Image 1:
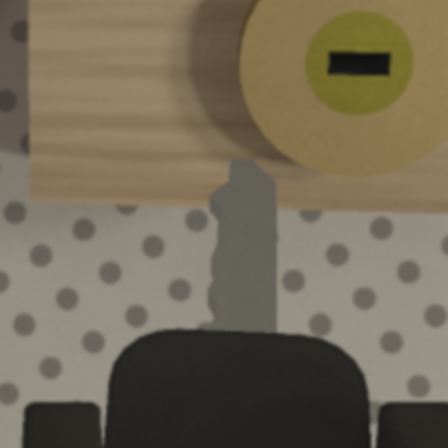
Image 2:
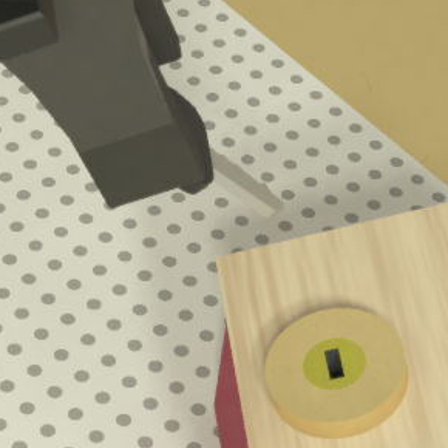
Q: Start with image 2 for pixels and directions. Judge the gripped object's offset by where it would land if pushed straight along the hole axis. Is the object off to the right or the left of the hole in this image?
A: The left
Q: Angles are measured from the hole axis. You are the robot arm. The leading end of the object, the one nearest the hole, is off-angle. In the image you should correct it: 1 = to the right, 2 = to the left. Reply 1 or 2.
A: 2
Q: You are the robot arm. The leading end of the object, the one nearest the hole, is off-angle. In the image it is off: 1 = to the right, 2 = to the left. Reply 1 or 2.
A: 1
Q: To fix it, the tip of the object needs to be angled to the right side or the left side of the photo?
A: It needs to be angled to the left side.
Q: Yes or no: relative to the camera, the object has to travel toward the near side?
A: Yes
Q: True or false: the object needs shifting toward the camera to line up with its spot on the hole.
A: True
